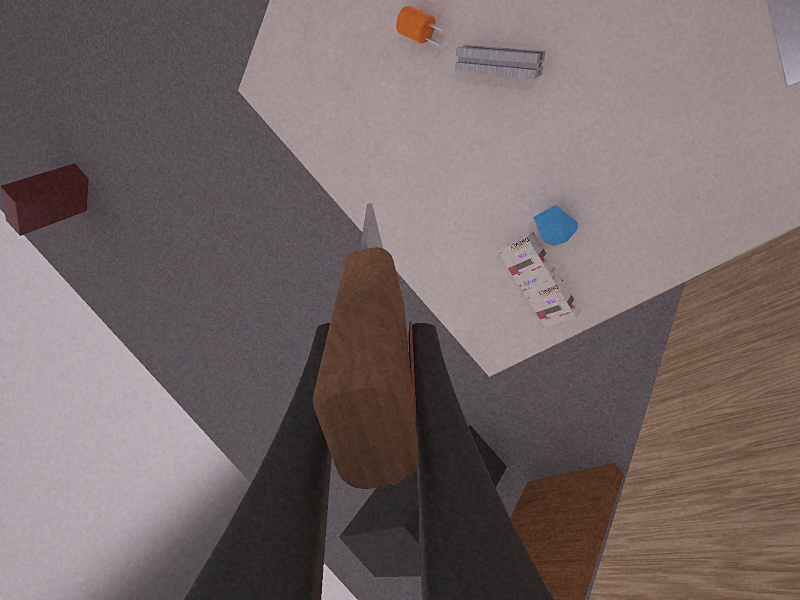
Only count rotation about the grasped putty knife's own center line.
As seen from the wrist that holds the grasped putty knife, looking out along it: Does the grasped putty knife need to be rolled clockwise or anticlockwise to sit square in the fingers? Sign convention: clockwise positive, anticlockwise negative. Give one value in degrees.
13.3

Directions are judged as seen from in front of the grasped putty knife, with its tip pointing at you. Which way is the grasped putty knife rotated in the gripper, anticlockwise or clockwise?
Clockwise
